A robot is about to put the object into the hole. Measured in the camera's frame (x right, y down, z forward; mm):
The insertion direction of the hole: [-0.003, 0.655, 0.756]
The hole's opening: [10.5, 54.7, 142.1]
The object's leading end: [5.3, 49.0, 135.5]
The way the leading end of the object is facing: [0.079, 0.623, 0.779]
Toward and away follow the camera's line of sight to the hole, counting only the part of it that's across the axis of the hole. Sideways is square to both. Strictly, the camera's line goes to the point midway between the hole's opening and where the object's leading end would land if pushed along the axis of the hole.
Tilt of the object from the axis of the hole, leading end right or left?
Right

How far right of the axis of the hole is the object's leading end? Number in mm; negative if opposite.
-5.1

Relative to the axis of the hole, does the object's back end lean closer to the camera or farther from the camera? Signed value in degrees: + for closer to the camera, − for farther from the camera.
3
